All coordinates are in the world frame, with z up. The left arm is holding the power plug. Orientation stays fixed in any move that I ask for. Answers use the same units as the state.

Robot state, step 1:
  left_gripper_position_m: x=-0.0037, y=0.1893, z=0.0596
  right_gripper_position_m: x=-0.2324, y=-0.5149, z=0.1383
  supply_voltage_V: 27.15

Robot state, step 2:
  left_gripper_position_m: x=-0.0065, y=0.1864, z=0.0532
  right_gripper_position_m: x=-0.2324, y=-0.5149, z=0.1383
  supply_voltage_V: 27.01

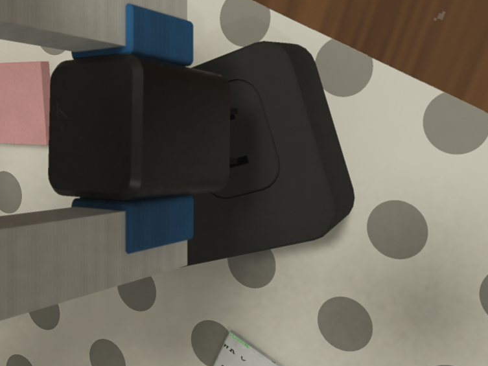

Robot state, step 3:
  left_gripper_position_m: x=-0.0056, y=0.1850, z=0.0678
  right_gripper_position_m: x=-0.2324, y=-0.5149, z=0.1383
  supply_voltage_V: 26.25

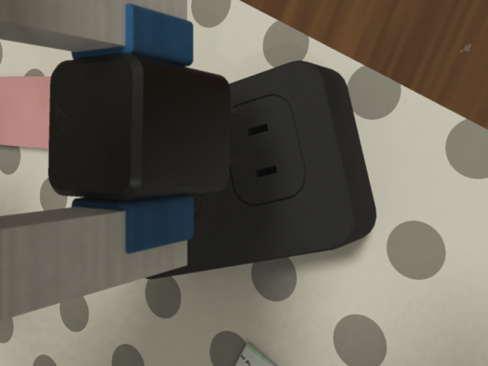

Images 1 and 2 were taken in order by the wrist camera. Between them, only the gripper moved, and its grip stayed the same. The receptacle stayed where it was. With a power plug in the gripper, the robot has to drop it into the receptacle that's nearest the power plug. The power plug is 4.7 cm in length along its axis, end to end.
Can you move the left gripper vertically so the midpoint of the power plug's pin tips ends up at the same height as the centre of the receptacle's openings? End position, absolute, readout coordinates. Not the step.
x=-0.0056, y=0.1850, z=0.0455
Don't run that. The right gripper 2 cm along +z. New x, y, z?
x=-0.2324, y=-0.5149, z=0.1583
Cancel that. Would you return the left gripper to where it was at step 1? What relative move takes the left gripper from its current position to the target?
x=0.0019, y=0.0043, z=-0.0082
